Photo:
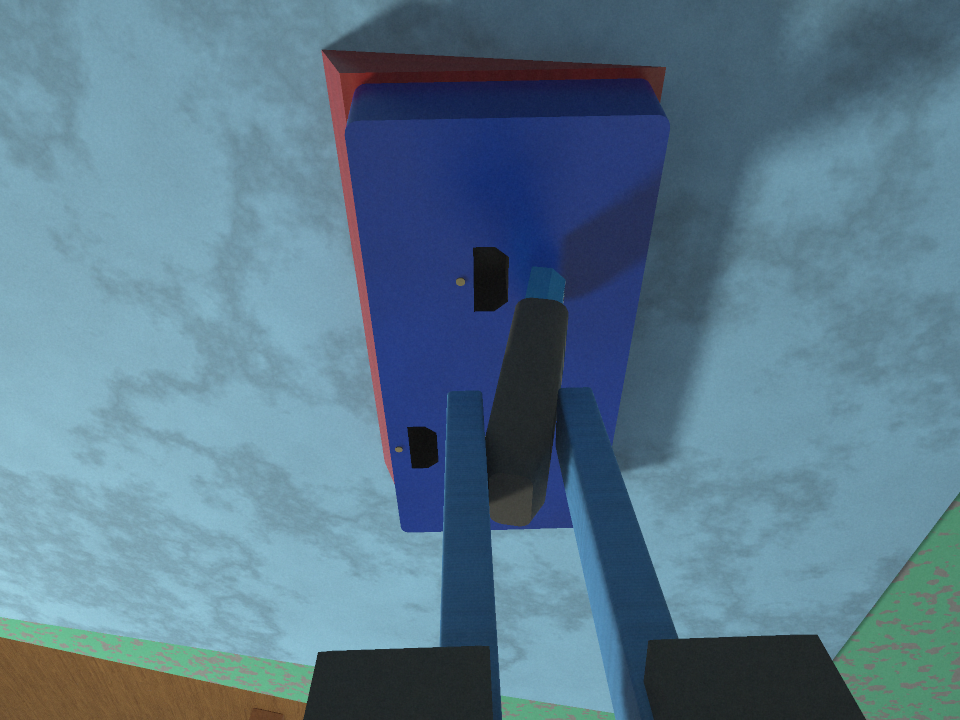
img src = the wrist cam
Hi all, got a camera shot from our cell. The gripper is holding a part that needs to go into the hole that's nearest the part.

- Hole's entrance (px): [491, 280]
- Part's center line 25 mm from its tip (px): [532, 380]
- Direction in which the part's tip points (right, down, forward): [0.18, -0.67, 0.72]
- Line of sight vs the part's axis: 38 degrees
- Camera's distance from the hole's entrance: 15.5 cm
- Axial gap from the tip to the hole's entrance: 4 mm
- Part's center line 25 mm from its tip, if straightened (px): [560, 382]
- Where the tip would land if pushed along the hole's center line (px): [545, 287]
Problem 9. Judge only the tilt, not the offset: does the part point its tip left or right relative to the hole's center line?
Right
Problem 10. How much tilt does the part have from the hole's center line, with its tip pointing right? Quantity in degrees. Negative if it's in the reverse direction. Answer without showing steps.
+12
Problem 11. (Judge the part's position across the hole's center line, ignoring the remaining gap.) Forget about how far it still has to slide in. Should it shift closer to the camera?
Yes
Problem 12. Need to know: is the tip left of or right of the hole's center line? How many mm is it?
11 mm right
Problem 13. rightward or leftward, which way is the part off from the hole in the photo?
rightward
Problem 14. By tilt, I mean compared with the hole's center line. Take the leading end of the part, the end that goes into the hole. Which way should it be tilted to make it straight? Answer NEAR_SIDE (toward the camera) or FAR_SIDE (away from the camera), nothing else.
NEAR_SIDE
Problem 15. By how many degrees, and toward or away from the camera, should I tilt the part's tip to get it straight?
2 degrees, toward the camera.
